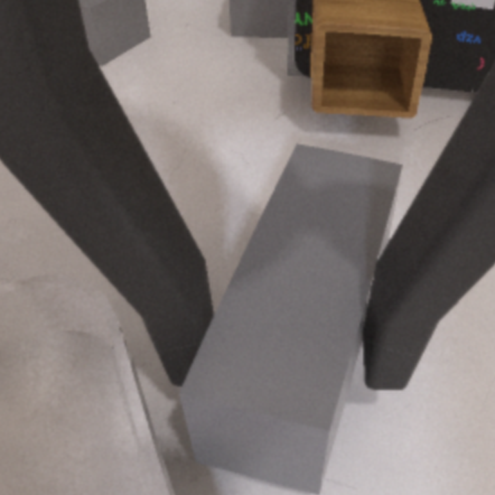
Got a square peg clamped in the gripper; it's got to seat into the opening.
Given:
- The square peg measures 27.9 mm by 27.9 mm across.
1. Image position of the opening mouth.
(369, 73)
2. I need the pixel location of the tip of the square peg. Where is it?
(345, 194)
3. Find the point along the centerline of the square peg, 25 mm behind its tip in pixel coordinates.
(323, 254)
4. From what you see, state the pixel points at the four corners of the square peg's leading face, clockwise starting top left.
(296, 143), (402, 164), (388, 242), (294, 221)
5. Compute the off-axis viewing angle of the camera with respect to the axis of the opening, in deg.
32
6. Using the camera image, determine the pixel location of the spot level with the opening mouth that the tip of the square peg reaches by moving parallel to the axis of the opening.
(338, 105)
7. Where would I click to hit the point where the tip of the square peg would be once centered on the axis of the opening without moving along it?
(382, 159)
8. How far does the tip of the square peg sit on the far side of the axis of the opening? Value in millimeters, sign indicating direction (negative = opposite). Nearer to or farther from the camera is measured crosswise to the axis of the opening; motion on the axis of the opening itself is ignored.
+12
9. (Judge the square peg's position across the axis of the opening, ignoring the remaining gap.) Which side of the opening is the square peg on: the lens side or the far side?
the far side
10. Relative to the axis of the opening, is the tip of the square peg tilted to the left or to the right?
Right
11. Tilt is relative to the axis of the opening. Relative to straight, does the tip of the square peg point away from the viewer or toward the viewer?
away
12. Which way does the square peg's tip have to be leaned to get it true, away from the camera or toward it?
Toward
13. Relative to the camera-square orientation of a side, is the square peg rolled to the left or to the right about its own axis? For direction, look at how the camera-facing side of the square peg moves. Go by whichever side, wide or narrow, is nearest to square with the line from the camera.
Left
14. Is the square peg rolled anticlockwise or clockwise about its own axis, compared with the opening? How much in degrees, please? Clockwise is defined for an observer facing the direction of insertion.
0°
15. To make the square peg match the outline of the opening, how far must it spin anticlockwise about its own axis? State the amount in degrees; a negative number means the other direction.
0
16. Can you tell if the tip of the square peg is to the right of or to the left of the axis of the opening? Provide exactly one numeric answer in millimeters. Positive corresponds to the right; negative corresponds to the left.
-11
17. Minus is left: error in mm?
-11 mm
